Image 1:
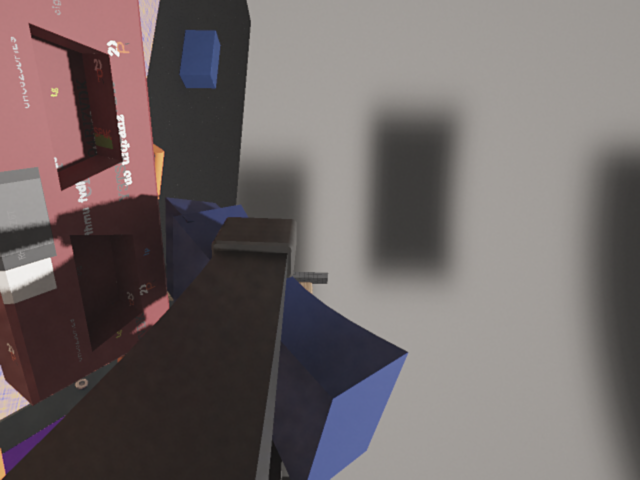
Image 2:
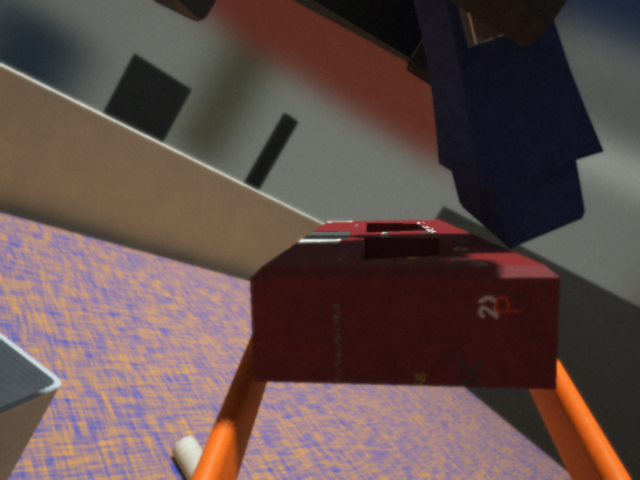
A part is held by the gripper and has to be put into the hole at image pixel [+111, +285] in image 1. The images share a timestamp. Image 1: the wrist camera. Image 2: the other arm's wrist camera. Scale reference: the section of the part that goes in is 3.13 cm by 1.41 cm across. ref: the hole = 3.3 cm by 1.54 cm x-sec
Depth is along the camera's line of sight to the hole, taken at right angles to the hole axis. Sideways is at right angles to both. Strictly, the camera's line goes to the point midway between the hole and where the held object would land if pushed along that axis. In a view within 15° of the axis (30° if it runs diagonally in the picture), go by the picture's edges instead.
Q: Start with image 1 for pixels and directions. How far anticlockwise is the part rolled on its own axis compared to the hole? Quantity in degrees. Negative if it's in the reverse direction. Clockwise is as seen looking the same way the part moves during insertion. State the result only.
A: 2
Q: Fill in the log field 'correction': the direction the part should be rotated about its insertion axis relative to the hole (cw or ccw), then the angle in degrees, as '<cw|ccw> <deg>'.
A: cw 2
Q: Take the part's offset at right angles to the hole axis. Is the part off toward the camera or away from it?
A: away
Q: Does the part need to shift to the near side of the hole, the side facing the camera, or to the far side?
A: near
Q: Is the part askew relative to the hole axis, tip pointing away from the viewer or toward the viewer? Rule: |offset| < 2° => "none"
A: away
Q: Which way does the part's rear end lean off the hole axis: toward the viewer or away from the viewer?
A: toward
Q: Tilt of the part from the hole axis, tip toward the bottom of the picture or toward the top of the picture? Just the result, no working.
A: up
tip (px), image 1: (188, 239)
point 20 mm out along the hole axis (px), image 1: (160, 311)
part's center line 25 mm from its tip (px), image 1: (231, 289)
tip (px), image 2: (517, 214)
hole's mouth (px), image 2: (405, 245)
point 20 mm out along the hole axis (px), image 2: (404, 133)
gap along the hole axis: 5 mm
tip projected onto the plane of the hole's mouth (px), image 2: (516, 239)
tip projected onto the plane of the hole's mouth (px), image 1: (177, 235)
